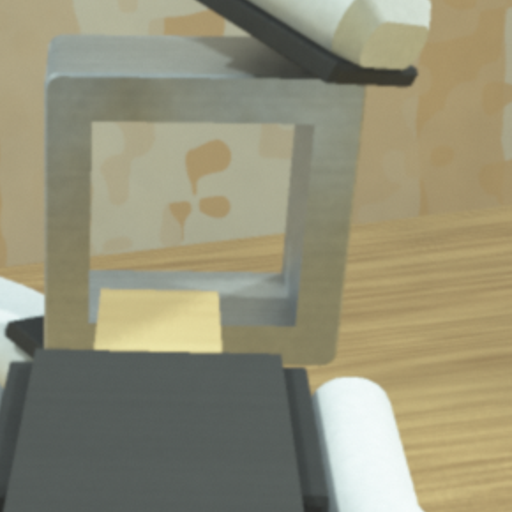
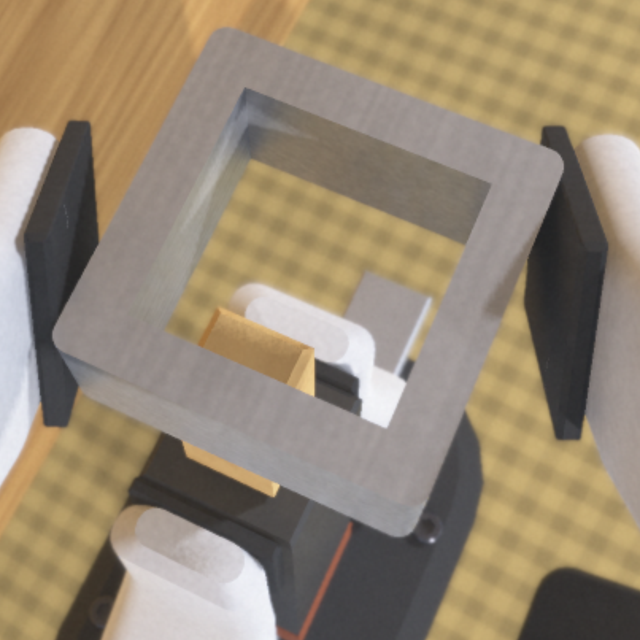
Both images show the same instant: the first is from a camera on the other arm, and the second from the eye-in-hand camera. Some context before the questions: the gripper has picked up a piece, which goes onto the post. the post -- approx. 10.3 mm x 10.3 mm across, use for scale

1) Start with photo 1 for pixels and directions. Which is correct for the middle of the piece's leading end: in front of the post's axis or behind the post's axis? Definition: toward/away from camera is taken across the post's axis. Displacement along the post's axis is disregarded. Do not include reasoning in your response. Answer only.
in front
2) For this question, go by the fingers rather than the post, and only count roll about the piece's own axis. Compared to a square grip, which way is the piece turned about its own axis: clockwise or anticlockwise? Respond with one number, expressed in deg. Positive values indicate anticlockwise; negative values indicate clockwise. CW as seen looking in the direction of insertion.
-23
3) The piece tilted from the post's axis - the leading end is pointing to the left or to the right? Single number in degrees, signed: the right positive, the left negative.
3
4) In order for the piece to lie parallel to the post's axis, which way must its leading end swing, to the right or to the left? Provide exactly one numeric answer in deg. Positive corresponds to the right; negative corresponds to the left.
-3
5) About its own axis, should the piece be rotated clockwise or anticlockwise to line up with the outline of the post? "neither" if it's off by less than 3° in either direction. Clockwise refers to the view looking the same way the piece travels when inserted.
neither
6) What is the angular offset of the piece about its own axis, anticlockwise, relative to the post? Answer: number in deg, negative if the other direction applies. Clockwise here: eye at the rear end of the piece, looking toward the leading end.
1
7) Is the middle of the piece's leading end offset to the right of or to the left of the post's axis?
right
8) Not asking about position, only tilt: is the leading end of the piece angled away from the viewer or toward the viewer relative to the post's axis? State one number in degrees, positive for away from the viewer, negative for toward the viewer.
2
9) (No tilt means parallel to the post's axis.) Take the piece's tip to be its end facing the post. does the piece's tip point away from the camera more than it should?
yes
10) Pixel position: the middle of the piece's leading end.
(197, 227)
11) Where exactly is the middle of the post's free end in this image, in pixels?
(158, 339)
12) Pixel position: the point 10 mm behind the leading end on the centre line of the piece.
(191, 191)
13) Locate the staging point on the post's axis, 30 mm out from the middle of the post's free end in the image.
(161, 225)
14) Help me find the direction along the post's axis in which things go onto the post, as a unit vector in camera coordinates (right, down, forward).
[-0.07, 0.49, -0.87]
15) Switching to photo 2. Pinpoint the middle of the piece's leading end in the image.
(310, 306)
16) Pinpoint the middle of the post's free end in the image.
(241, 370)
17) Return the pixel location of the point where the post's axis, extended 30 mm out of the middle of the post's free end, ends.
(221, 236)
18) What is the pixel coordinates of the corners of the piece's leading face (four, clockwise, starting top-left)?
(226, 98), (540, 222), (408, 544), (73, 391)
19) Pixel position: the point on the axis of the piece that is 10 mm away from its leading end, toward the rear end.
(311, 264)
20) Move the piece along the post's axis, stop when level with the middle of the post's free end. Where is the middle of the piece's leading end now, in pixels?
(311, 362)
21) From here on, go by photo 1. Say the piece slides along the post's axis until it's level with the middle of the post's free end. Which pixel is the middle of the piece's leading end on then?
(199, 283)
